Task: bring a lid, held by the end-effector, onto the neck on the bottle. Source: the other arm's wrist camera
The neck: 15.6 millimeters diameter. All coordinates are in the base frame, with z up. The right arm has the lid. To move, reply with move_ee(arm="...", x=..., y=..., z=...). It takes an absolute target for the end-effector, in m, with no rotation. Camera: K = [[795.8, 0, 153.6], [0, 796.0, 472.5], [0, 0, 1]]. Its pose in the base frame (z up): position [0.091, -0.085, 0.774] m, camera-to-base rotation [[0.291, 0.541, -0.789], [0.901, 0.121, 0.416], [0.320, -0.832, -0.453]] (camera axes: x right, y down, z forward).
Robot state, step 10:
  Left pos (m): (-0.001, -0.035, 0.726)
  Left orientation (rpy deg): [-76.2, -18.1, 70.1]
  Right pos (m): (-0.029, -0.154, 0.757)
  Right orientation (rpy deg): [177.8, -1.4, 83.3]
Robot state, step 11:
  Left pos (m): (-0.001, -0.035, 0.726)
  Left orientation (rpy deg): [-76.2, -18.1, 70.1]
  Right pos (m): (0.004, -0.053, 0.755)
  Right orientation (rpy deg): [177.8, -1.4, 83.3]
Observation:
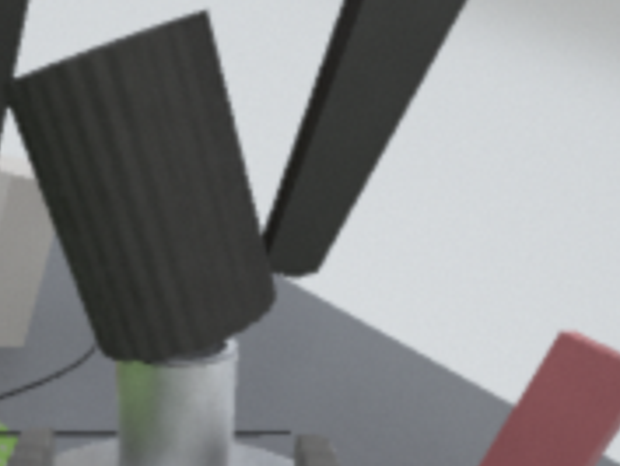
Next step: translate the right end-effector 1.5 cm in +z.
move_ee(arm="right", x=0.004, y=-0.053, z=0.770)
